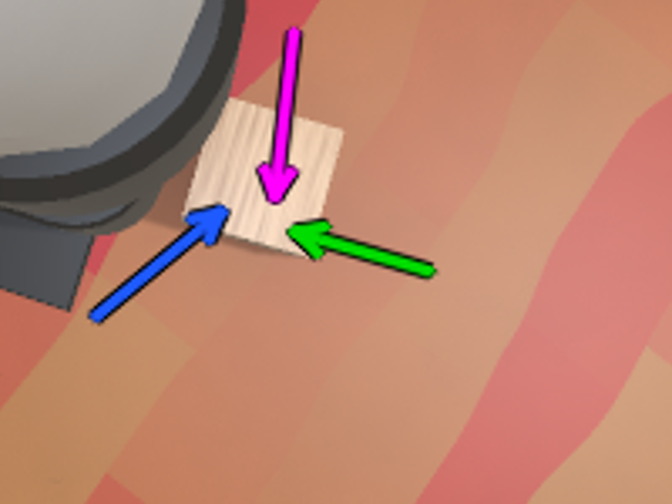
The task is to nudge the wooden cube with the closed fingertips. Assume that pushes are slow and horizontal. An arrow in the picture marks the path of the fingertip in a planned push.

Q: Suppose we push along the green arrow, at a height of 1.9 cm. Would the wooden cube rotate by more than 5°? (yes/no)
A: yes

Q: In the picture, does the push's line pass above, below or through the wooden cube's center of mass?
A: Below it

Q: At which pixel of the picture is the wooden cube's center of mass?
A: (259, 179)

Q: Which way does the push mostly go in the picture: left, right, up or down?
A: left

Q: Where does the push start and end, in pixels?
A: From (429, 271) to (295, 232)
